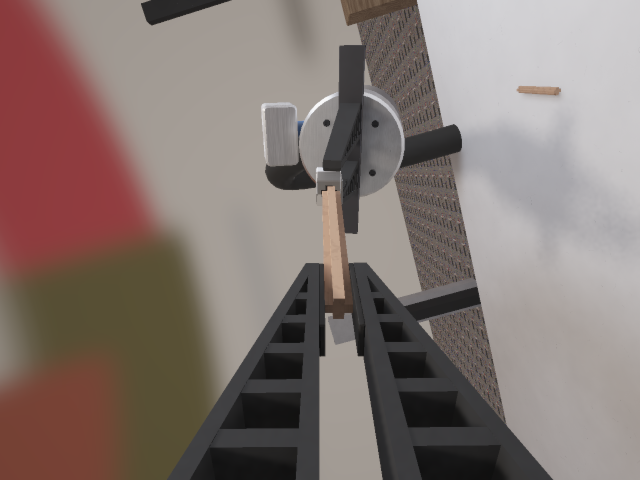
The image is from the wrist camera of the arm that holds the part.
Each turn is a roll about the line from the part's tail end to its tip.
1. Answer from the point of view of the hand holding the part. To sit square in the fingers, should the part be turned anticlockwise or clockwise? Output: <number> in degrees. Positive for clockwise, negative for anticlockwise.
0
